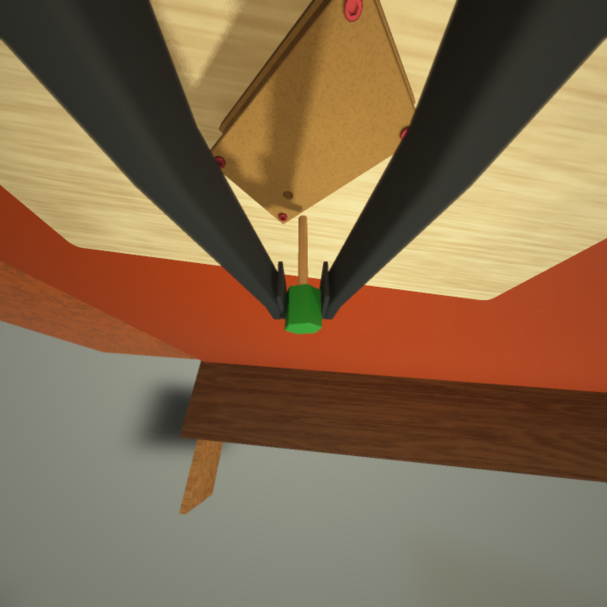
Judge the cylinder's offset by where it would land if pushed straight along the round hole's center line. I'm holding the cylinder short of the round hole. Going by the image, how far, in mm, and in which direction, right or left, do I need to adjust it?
11.0 mm, left
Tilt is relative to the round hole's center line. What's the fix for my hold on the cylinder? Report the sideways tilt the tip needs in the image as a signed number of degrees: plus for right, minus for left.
5.2°
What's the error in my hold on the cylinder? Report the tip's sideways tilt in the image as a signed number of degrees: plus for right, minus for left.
-5.2°
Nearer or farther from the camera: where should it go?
nearer
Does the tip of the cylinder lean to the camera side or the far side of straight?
It leans to the camera side, by 2.6°.
